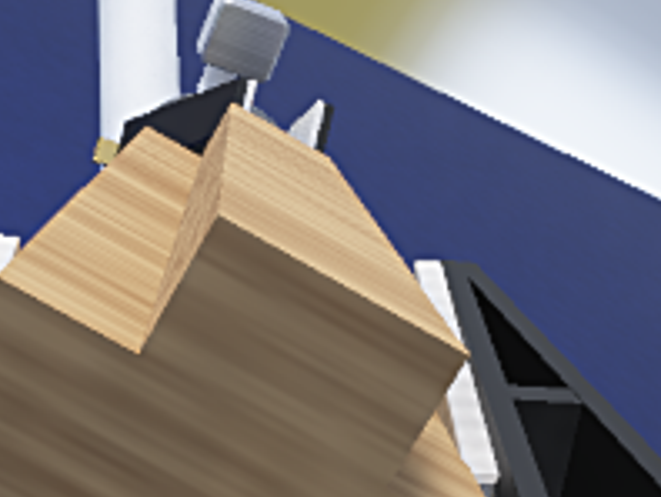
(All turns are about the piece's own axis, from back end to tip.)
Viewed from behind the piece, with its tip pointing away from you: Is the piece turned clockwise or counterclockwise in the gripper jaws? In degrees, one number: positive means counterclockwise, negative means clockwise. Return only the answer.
-26
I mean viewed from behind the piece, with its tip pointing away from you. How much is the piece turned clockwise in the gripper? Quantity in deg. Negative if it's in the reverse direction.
26
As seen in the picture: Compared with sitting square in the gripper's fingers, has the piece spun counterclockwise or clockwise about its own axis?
Clockwise
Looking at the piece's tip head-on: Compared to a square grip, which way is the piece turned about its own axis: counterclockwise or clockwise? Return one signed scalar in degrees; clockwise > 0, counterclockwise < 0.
-26
